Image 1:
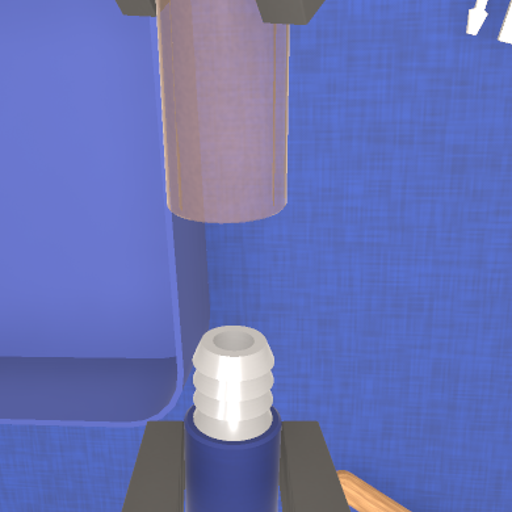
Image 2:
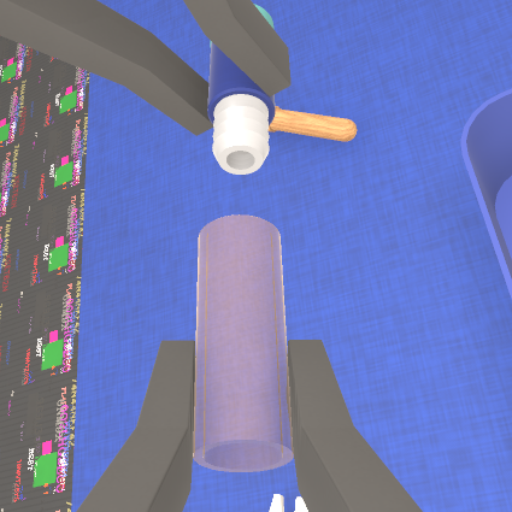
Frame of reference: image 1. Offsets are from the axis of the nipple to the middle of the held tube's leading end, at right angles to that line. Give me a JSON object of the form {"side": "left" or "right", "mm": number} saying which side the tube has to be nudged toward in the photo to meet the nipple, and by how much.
{"side": "right", "mm": 1.4}

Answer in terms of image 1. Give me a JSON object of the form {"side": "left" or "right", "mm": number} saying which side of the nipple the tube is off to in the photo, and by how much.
{"side": "left", "mm": 1.4}

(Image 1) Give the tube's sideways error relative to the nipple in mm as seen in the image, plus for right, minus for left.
-1.4 mm

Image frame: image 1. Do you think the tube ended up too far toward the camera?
Yes

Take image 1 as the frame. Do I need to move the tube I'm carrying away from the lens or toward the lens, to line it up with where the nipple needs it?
I need to move it away from the lens.

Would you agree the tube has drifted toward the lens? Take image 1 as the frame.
Yes
